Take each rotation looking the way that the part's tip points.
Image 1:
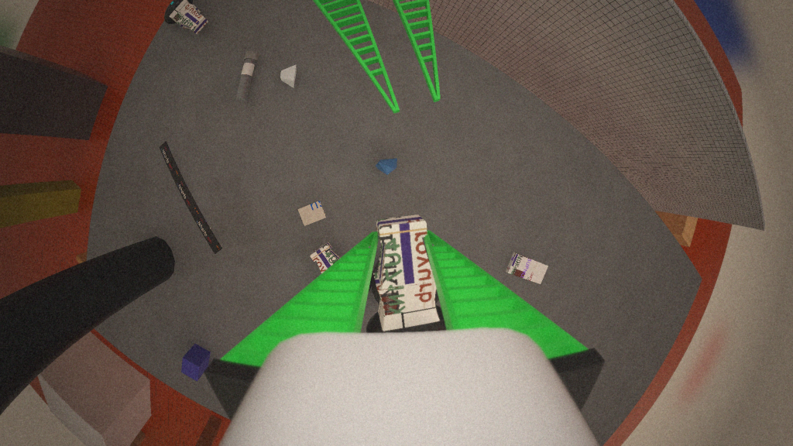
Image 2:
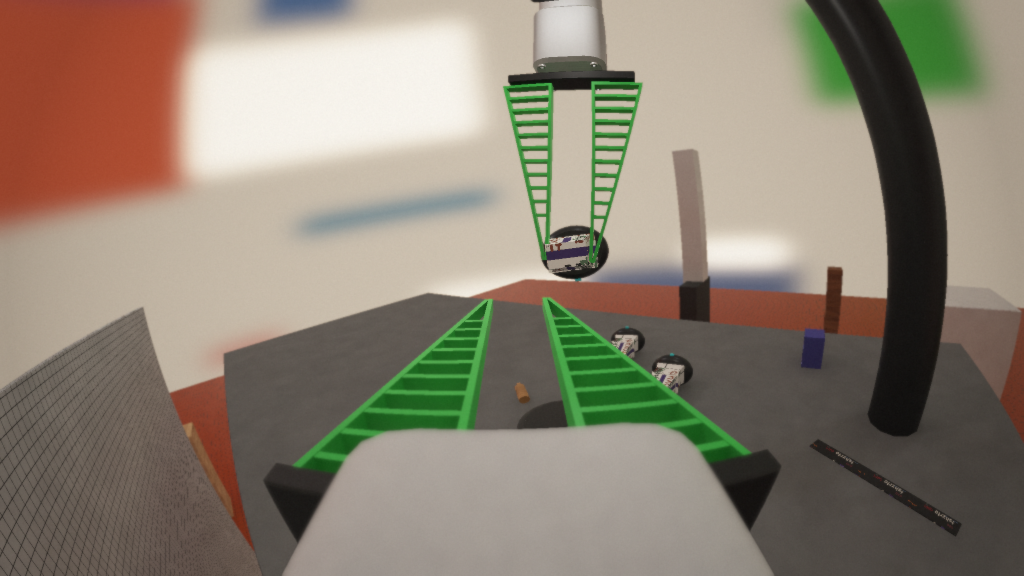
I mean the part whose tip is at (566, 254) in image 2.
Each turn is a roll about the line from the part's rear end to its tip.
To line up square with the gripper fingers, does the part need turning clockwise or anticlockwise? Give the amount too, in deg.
anticlockwise, 10°
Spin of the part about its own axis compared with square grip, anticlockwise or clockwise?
clockwise
